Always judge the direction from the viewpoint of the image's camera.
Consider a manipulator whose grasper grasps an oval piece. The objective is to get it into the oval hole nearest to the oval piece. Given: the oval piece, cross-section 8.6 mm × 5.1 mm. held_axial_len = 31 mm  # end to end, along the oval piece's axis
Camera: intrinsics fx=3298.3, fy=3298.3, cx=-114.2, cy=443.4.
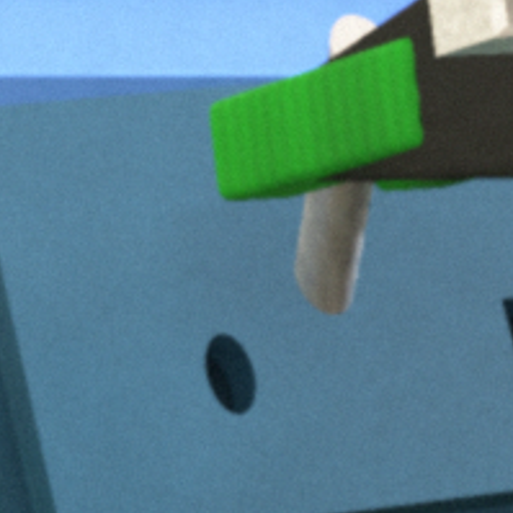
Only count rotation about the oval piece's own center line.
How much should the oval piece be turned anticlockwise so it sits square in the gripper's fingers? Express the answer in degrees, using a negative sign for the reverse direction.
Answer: 8
